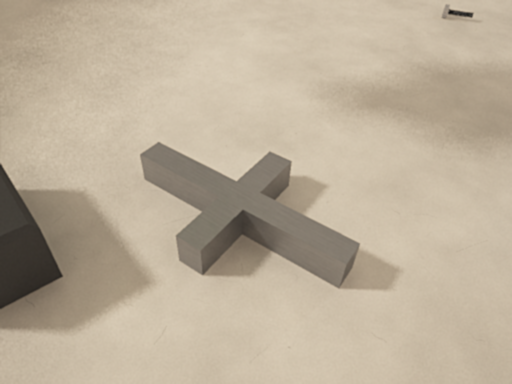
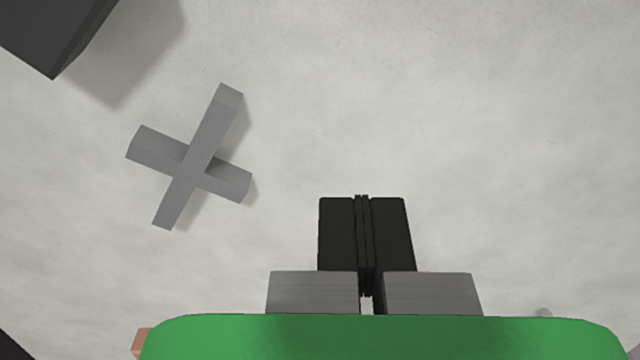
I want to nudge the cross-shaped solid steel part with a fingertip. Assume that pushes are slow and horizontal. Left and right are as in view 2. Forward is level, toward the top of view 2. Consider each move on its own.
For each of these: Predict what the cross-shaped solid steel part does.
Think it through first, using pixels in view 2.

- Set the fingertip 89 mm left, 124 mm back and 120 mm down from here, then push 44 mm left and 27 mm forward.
Center of mass: [192, 165]
Path: [222, 202] to [155, 175]
Looking along the push, its line passes 22 mm left of the center of mass.
Pushing on the left turns it clockwise.
Answer: It slides, and turns clockwise by about 30° (seen from above).

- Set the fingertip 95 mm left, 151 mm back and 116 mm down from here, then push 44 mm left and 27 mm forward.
Center of mass: [192, 165]
Path: [220, 228] to [156, 204]
Looking along the push, its line passes 47 mm left of the center of mass.
Pushing on the left turns it clockwise.
Answer: It slides, and turns clockwise by about 25° (seen from above).
